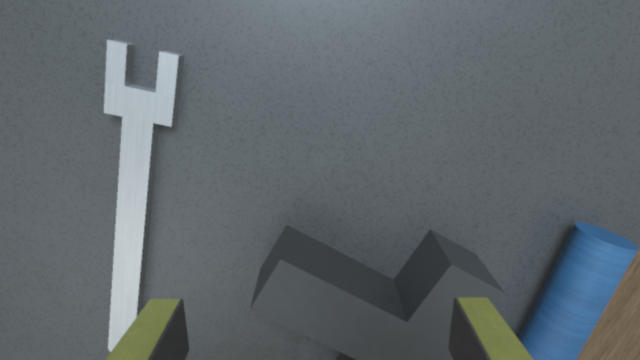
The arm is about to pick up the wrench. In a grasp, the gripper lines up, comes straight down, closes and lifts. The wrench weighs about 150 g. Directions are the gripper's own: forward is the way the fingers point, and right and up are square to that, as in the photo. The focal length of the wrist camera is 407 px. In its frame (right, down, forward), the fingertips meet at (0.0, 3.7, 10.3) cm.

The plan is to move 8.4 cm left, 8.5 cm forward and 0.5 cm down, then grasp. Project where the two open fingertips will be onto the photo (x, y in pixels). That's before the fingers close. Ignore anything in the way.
(60, 213) and (207, 212)

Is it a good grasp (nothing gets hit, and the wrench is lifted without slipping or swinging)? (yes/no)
no
